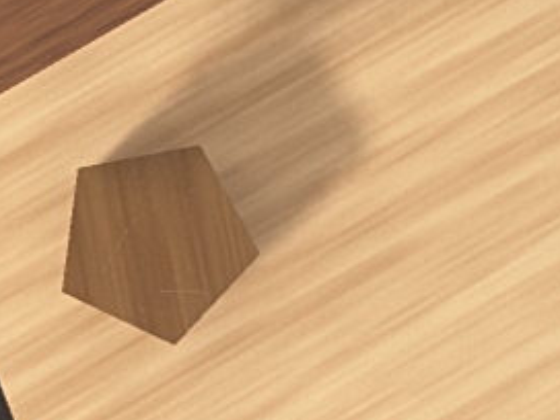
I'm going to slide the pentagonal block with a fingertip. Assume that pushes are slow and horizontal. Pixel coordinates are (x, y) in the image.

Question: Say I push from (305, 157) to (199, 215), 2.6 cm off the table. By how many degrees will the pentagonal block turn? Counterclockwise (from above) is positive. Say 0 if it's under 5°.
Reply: 0
